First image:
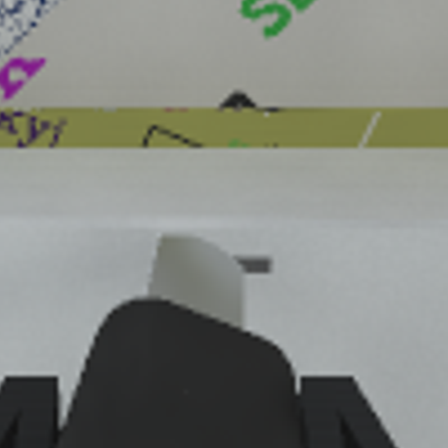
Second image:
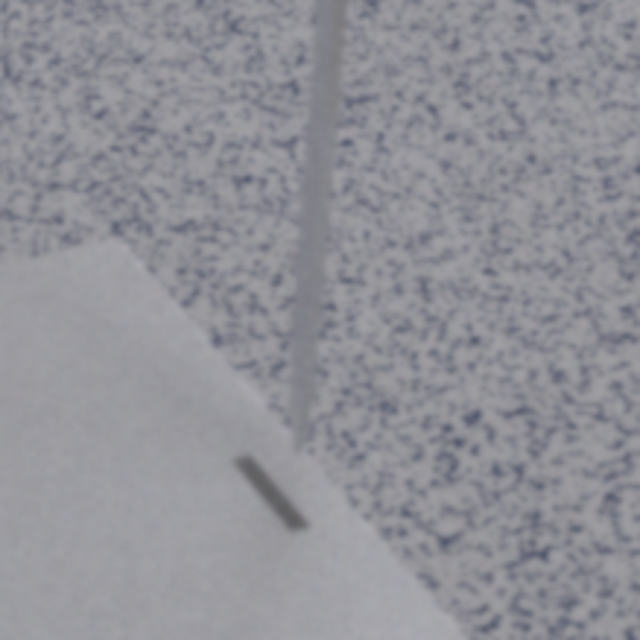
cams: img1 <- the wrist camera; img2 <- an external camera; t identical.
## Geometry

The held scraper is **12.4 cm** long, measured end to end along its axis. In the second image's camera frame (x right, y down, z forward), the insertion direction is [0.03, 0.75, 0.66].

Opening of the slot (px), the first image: (226, 265)
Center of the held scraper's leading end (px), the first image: (202, 241)
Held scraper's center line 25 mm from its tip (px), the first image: (197, 286)
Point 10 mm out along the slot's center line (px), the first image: (227, 287)
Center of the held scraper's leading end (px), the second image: (296, 443)
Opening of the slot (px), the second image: (270, 492)
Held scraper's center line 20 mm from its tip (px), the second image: (313, 232)
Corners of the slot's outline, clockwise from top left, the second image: (229, 459), (250, 454), (311, 526), (290, 532)
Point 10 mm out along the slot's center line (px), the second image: (273, 392)
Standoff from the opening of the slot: 2.0 mm
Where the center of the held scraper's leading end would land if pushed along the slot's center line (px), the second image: (295, 463)
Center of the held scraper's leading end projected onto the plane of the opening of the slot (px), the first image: (202, 237)
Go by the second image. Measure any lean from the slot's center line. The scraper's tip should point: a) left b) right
b
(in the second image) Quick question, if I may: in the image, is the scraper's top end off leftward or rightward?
It is off 2° rightward.
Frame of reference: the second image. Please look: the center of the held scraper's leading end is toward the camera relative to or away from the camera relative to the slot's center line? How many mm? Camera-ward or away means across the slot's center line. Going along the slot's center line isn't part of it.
4.7 mm away
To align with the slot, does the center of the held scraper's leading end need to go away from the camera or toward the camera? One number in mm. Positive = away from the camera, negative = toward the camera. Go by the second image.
-4.7
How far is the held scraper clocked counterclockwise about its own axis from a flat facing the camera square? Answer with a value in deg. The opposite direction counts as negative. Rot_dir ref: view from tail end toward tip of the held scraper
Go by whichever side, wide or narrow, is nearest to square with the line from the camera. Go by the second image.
+7
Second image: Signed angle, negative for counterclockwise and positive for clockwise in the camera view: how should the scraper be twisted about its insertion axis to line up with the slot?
-21°
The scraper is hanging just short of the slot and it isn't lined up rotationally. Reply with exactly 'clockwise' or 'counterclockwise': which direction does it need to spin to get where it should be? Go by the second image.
counterclockwise
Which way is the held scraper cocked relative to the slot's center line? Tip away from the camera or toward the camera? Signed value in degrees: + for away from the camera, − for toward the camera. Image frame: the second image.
-3
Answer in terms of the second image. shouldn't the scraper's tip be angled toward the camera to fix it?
no
